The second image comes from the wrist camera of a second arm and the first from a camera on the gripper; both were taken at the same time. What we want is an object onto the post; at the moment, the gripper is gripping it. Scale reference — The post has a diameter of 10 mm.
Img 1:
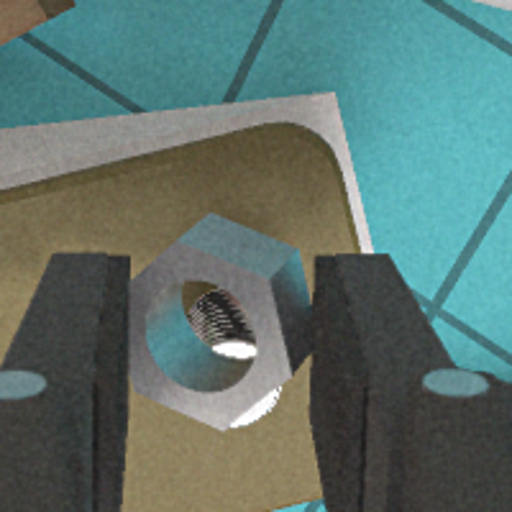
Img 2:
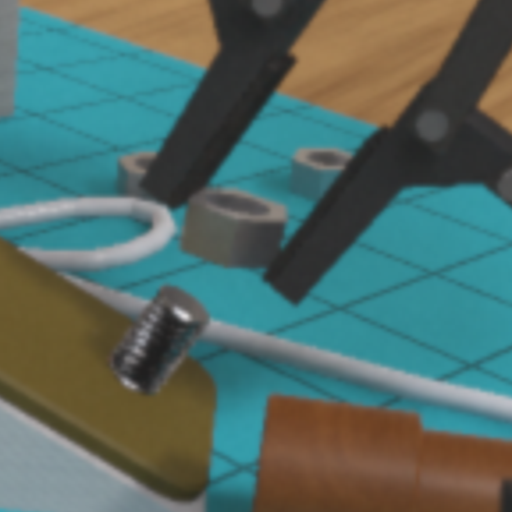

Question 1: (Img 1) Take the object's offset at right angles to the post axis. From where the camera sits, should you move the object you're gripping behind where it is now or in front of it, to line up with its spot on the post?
Behind
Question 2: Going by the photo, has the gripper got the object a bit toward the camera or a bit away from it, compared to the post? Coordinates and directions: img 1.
A bit toward the camera, 11.6 mm.
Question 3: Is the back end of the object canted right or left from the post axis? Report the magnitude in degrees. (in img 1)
left, 23 degrees
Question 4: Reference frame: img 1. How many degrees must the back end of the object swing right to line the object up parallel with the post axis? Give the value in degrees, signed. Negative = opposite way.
23
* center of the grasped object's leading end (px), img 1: [233, 303]
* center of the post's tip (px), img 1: [232, 384]
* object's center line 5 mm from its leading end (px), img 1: [214, 322]
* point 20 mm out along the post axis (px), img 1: [239, 479]
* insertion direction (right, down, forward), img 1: [-0.08, -0.20, 0.98]
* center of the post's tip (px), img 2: [185, 303]
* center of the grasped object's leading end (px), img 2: [227, 252]
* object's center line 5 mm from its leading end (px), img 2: [233, 224]
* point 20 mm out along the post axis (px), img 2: [257, 206]
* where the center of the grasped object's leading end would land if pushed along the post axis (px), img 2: [203, 285]
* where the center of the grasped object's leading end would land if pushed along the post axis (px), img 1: [231, 277]
